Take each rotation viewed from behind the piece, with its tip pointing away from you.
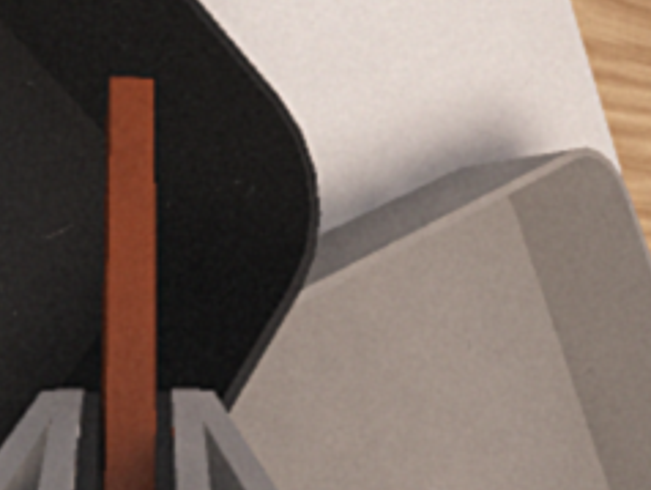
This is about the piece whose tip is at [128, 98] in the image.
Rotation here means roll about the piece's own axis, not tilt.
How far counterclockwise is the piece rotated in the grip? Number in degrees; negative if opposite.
-5
